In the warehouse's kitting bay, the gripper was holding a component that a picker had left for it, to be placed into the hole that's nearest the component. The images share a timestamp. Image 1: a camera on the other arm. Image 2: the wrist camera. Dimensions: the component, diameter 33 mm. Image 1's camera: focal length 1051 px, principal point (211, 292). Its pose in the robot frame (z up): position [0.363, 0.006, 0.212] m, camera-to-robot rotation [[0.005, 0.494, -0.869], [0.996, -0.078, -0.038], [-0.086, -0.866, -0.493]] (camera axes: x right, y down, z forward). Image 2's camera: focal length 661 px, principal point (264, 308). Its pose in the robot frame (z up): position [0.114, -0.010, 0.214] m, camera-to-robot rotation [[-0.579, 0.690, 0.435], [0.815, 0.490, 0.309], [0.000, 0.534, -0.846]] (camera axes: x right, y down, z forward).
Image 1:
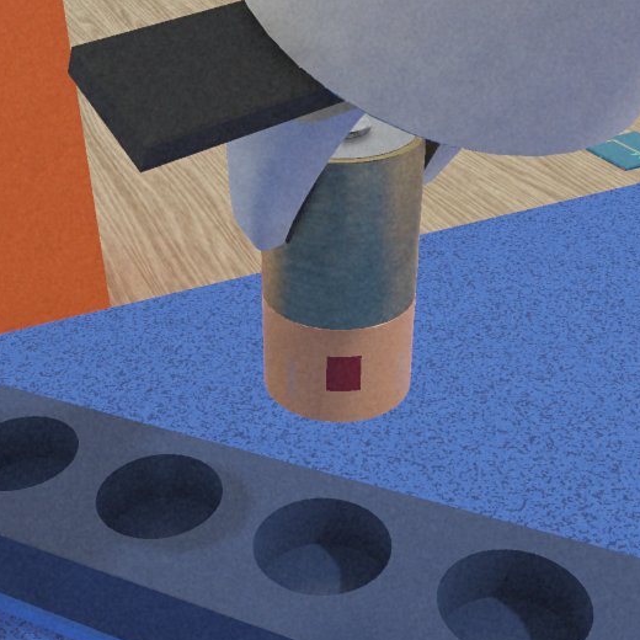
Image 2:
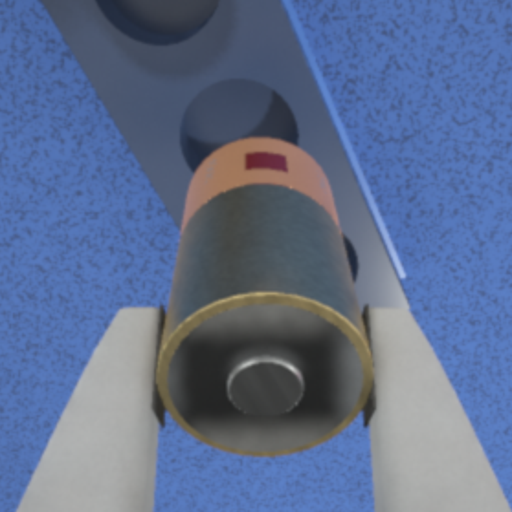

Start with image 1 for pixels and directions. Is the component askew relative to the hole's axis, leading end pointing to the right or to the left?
left

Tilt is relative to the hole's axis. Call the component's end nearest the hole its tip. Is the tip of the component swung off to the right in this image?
No.

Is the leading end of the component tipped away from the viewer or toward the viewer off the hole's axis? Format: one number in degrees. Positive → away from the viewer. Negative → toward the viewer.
1.2

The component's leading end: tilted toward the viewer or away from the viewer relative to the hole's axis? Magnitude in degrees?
away, 1.2°

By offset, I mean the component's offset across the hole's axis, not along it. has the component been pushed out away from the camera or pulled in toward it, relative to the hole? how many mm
pushed out away from the camera, 3.5 mm

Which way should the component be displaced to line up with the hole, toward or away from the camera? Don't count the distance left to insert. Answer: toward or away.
toward
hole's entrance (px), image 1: (321, 544)
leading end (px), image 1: (336, 378)
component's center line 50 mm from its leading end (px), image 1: (340, 178)
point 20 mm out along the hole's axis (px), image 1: (318, 481)
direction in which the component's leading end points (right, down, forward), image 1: [0.04, 0.86, 0.51]
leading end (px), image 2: (259, 206)
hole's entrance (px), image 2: (239, 139)
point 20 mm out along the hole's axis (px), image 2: (236, 163)
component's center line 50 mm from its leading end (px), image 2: (263, 340)
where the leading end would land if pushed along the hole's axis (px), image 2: (260, 141)
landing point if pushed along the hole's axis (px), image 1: (341, 533)

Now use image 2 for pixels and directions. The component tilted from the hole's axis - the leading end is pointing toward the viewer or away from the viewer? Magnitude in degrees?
toward, 2.4°

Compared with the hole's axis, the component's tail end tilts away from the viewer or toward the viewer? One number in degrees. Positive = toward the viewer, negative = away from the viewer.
-2.4
